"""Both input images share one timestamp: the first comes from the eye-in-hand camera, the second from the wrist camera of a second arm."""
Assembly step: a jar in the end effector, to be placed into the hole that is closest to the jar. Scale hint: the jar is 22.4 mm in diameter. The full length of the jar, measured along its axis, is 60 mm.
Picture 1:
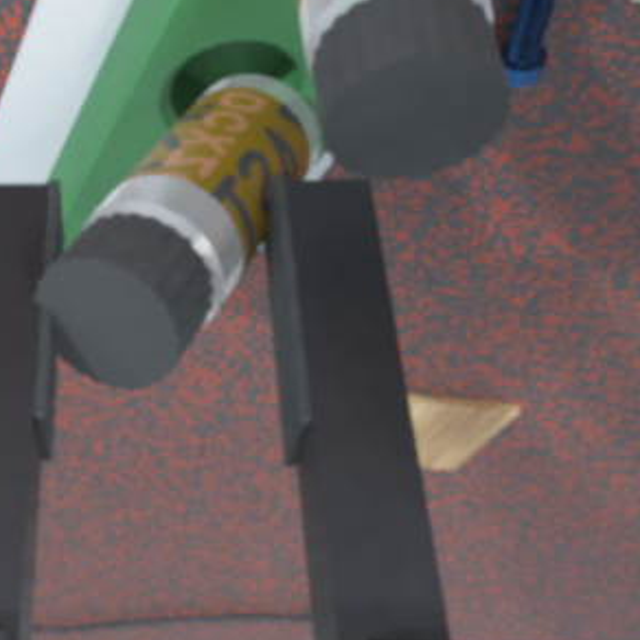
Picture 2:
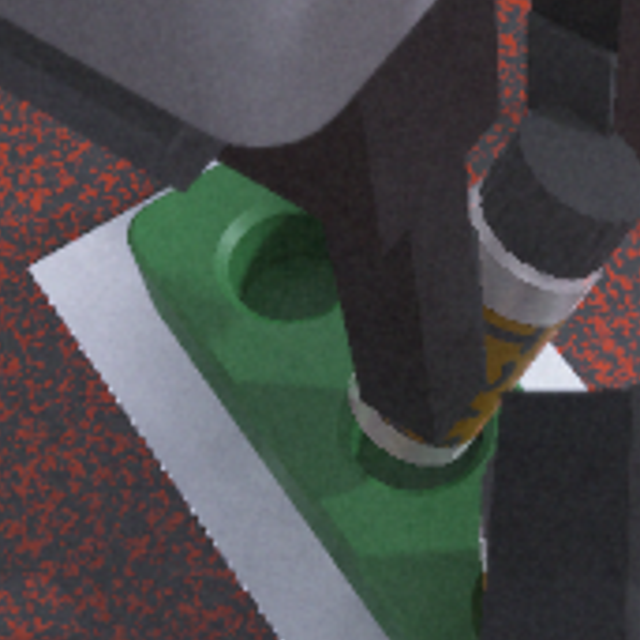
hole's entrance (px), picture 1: (236, 100)
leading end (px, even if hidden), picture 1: (257, 131)
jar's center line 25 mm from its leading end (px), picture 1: (203, 200)
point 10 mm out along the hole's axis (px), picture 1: (239, 141)
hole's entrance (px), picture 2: (415, 424)
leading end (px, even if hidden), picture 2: (405, 416)
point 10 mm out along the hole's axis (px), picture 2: (411, 395)
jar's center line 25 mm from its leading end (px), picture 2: (472, 322)
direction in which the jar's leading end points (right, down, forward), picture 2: [-0.45, 0.49, 0.74]
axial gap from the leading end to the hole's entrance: 8.7 mm
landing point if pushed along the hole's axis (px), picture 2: (409, 440)
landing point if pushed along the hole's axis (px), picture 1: (254, 95)
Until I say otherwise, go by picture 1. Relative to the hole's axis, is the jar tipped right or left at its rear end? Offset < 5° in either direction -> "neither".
left
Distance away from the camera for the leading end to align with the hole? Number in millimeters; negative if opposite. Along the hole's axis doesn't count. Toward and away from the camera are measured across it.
0.5
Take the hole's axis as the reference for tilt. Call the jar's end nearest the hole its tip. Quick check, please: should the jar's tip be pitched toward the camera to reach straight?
Yes
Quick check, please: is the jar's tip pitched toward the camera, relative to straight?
No
